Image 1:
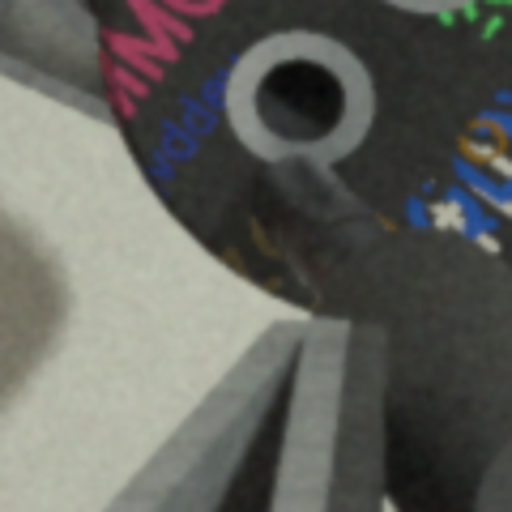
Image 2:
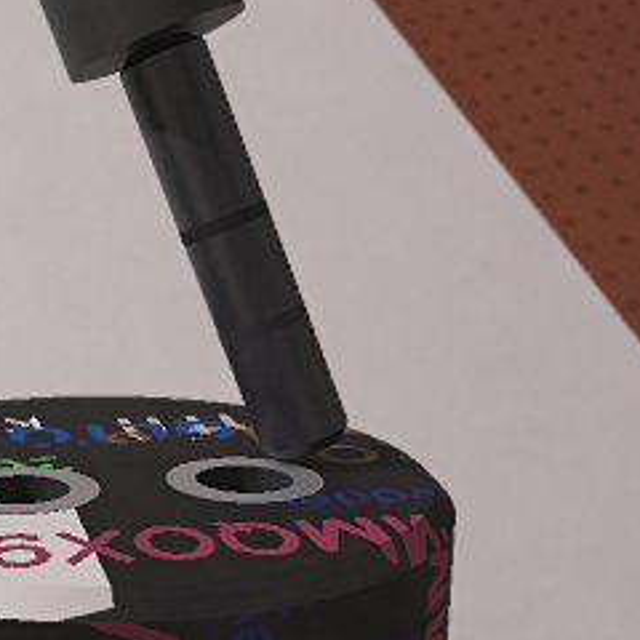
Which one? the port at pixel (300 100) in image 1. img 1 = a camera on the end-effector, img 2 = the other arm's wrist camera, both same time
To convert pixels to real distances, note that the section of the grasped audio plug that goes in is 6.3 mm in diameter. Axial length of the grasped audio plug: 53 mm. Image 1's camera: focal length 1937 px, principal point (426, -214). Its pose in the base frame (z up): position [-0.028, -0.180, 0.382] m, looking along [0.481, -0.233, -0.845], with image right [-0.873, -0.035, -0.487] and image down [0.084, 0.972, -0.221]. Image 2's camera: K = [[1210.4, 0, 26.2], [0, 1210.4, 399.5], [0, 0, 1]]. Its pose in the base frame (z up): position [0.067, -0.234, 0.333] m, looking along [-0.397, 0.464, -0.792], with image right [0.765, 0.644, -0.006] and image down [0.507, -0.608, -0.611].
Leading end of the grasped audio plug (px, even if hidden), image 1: (292, 194)
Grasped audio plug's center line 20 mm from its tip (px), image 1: (368, 281)
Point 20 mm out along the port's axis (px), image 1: (270, 236)
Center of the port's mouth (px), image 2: (244, 479)
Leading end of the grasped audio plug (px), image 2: (309, 447)
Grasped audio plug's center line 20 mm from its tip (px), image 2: (209, 182)
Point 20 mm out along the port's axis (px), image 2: (251, 179)
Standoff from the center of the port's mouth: 1 mm
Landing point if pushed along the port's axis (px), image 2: (309, 460)
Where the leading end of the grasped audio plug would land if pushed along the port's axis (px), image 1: (293, 188)
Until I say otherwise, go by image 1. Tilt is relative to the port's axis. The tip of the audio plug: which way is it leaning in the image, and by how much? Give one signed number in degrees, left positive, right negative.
16°
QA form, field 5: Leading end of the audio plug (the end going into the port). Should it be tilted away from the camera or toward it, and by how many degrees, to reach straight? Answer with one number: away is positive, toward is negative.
-15°
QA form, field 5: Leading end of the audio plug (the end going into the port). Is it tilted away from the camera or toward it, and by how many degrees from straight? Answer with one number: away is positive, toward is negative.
15°
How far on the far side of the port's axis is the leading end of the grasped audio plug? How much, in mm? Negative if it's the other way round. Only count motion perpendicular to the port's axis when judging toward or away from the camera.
+7
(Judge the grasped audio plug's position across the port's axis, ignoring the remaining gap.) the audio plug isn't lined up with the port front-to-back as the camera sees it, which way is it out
back, away from the camera
